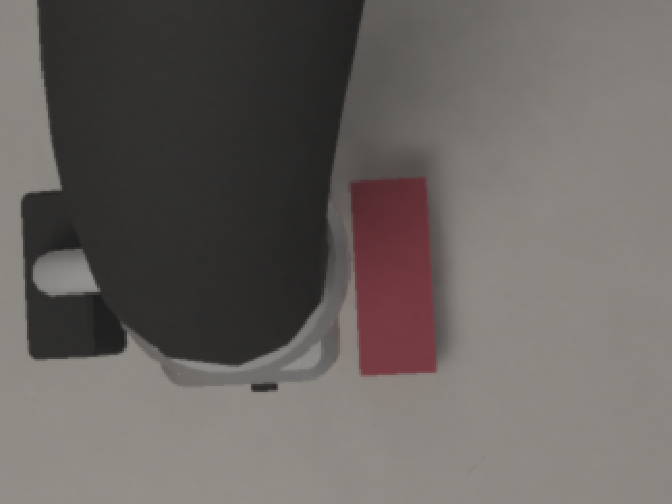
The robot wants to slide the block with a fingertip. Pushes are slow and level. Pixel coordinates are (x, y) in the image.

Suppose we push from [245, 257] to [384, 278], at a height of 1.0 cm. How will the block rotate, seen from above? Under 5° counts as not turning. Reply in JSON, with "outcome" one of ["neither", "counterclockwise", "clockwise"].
{"outcome": "neither"}
